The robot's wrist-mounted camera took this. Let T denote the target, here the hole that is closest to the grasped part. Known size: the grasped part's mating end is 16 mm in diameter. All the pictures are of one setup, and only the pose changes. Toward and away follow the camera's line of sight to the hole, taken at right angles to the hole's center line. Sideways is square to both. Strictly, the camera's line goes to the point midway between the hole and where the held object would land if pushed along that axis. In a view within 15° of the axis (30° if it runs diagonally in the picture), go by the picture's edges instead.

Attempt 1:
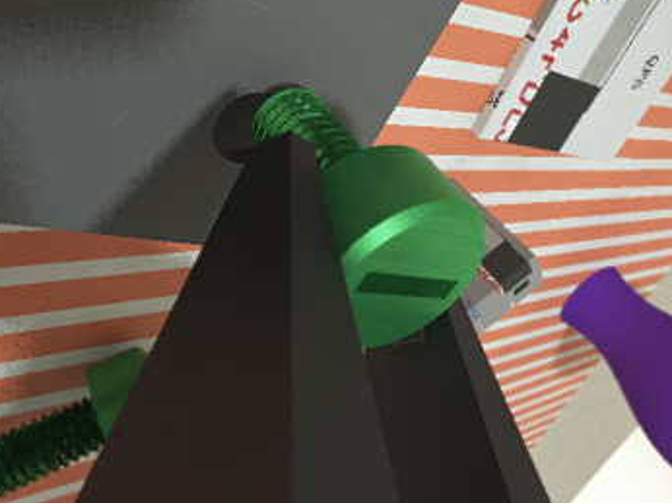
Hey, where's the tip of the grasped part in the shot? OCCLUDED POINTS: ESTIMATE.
(287, 121)
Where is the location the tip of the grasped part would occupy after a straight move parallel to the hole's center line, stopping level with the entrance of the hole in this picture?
(279, 111)
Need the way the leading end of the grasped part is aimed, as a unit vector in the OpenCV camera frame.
[-0.49, -0.62, 0.61]

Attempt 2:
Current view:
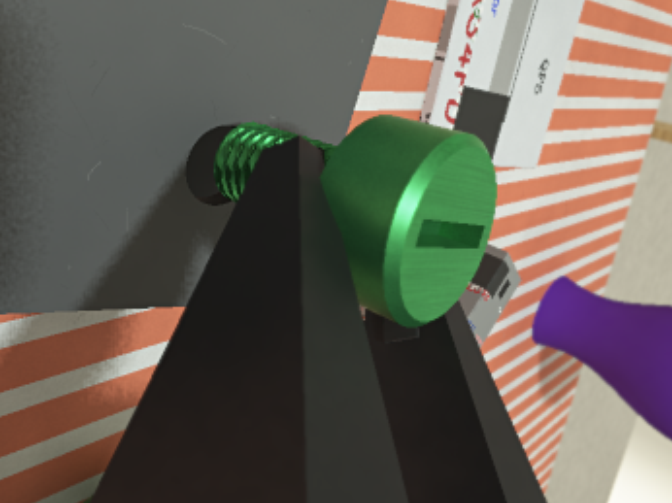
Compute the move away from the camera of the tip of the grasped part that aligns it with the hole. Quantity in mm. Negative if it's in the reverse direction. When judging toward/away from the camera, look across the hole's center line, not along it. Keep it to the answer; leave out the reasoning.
-0.2
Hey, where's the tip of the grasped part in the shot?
(244, 161)
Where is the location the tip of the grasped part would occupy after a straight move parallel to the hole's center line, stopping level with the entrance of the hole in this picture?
(228, 154)
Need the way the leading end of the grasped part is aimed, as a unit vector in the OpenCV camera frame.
[-0.79, -0.27, 0.55]

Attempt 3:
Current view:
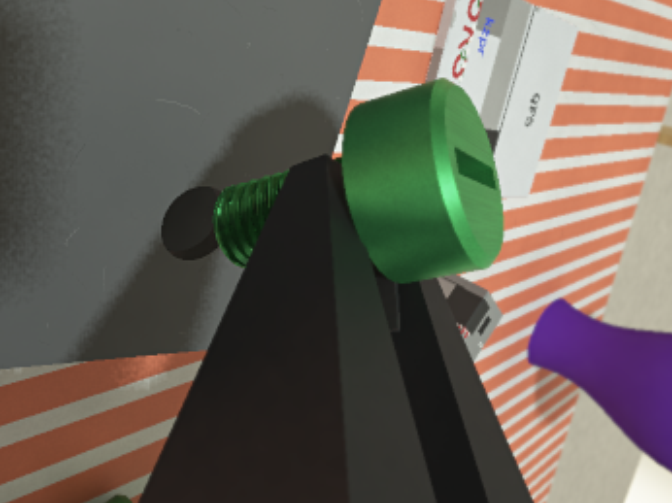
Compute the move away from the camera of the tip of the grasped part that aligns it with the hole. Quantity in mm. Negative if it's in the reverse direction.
4.1
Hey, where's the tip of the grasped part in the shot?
(239, 227)
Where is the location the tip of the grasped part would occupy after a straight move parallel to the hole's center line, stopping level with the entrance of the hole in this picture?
(194, 200)
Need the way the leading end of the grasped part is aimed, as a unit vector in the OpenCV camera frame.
[-0.89, 0.21, 0.41]

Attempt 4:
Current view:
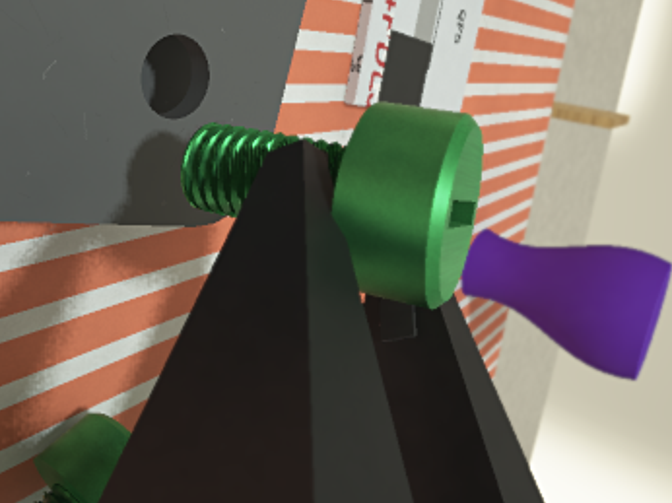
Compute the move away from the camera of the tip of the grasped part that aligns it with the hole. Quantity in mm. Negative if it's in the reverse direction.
3.2
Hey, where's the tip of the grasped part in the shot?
(206, 166)
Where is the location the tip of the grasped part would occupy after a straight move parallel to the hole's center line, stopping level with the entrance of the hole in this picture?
(145, 146)
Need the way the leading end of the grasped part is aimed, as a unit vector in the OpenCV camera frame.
[-0.94, -0.18, 0.30]

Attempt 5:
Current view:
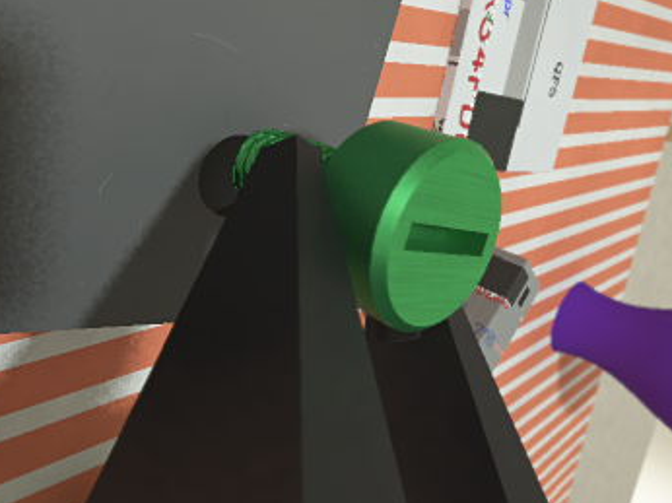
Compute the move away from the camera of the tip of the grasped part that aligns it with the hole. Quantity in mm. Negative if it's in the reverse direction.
-5.2
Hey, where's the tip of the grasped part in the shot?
(264, 167)
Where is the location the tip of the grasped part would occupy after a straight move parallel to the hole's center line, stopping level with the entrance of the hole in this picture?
(263, 166)
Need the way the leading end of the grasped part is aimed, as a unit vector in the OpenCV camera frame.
[-0.71, -0.28, 0.64]

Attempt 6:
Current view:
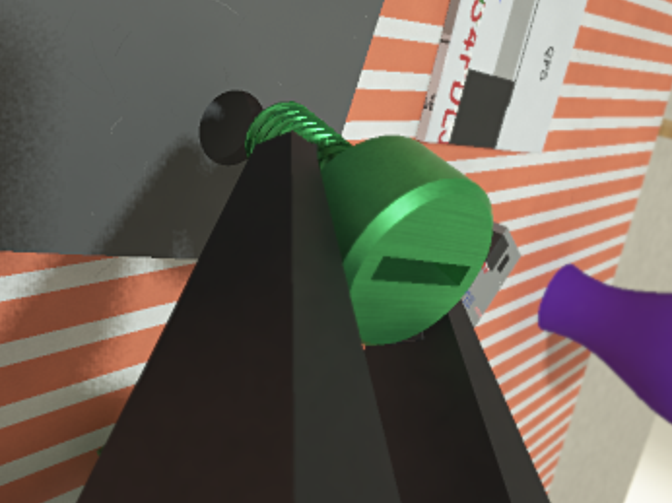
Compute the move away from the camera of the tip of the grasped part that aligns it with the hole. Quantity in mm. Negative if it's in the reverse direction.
-0.9
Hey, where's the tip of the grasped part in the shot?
(279, 136)
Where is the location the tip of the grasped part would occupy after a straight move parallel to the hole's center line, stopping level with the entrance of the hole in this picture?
(240, 120)
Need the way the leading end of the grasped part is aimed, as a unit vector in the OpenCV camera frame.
[-0.57, -0.51, 0.65]

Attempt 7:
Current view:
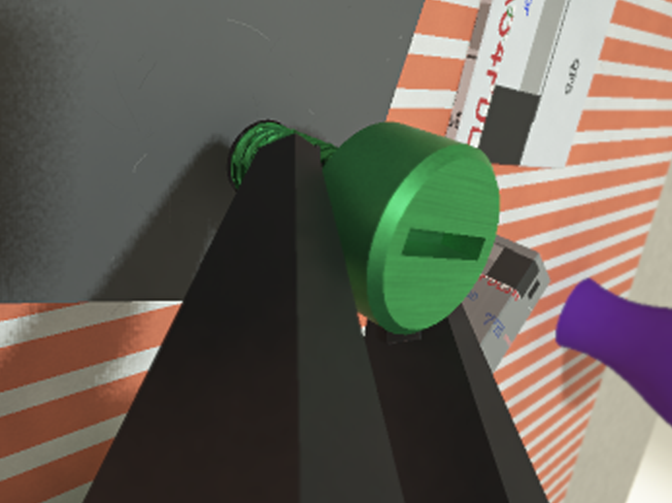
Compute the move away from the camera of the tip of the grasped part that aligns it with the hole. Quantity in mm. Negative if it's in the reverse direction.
0.0
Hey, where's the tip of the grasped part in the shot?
(262, 160)
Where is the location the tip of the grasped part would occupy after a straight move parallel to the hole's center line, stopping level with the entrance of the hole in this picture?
(262, 160)
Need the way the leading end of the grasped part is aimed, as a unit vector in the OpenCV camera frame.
[-0.71, -0.32, 0.63]

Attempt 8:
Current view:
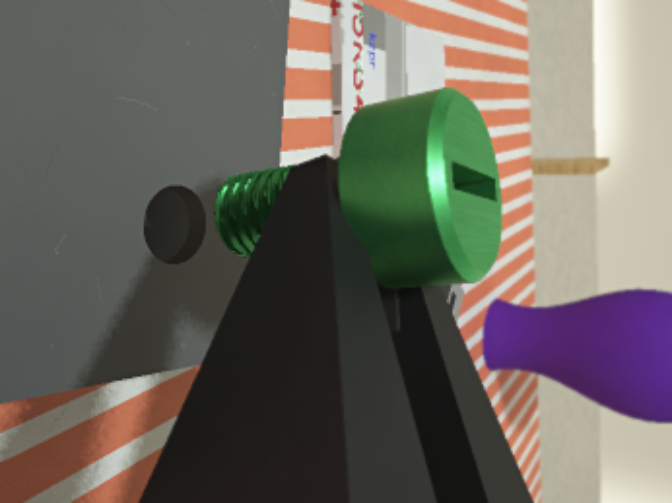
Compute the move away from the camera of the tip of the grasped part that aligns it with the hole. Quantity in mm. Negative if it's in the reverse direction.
1.2
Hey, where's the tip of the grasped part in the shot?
(241, 216)
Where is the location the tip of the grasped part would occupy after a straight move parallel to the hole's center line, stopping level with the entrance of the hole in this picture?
(172, 214)
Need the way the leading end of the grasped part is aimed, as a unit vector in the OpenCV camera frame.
[-0.88, 0.12, 0.45]
